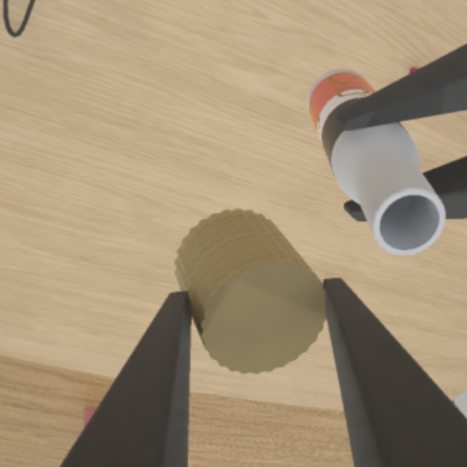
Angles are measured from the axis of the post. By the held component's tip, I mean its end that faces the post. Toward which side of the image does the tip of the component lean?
Left
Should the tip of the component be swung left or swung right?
It should be swung right.
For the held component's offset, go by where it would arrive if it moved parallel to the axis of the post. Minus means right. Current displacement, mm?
33 mm
